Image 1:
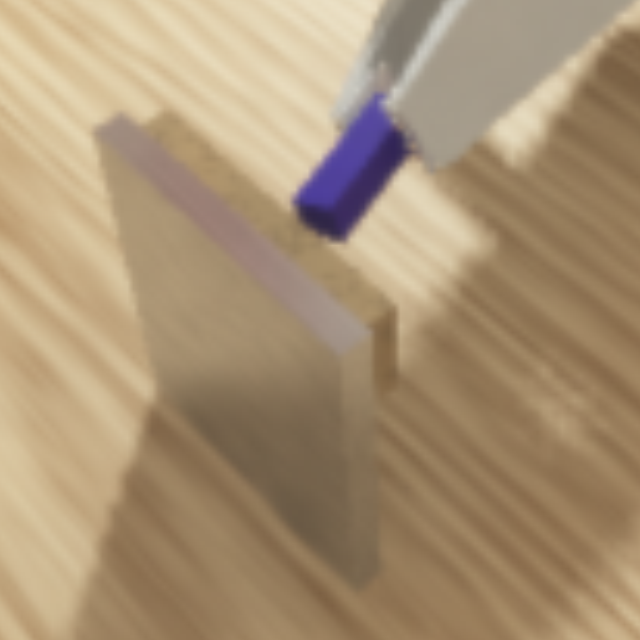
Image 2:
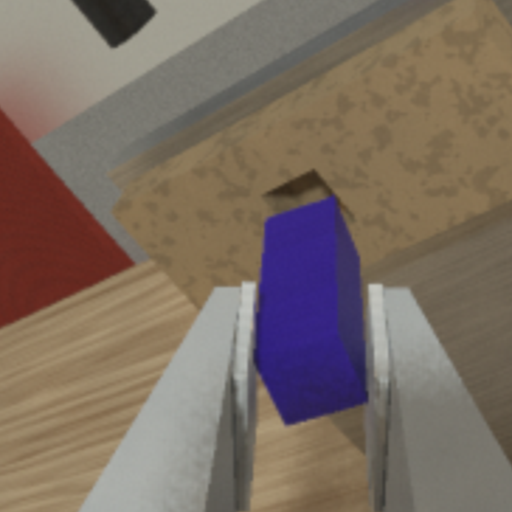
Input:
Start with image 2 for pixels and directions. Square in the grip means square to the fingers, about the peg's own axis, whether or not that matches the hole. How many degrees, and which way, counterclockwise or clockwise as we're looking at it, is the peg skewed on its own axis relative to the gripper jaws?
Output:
21 degrees counterclockwise

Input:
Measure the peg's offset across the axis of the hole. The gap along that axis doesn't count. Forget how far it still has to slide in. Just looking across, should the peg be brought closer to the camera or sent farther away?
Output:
farther away

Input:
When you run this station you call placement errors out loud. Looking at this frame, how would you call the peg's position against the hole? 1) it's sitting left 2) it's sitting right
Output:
2

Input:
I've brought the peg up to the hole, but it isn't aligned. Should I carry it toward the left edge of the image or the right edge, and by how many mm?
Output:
The left edge, 2.0 mm

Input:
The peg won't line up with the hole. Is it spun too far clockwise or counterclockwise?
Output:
It's spun 16° too far clockwise.

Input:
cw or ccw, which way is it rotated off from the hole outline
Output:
cw

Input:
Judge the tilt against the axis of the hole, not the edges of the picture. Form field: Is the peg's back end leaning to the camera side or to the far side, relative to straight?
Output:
The back end leans 15° to the camera side.

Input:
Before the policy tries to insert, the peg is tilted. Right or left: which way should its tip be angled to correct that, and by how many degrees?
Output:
Right, 10 degrees

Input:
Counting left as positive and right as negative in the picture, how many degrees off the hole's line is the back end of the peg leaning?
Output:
-10°

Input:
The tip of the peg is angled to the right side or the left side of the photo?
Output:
It is angled to the left side.
